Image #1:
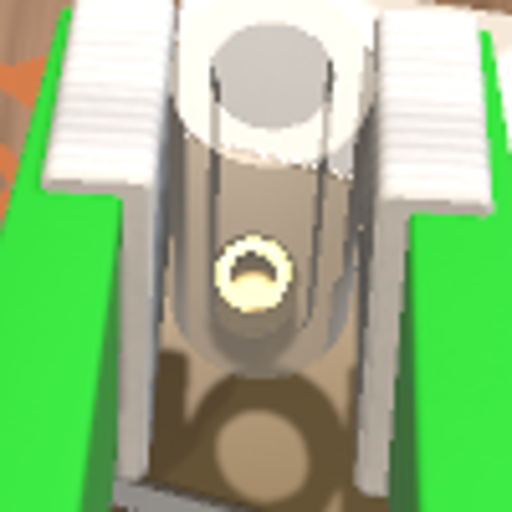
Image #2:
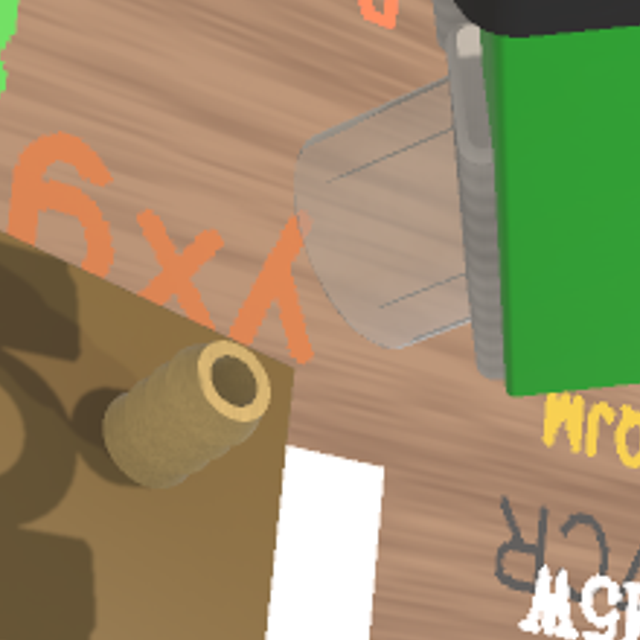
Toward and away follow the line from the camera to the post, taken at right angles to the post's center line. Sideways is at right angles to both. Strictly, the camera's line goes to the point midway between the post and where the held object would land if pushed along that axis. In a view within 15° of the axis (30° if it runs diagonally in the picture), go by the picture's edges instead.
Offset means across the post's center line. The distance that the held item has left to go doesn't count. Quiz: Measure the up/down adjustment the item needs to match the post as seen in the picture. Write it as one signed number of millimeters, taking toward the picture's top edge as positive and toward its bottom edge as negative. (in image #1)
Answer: +5 mm

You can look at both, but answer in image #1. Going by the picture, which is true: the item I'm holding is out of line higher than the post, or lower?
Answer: lower

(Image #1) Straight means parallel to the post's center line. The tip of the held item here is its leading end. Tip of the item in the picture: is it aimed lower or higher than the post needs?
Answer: lower

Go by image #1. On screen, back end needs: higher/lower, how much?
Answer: Lower, 19°
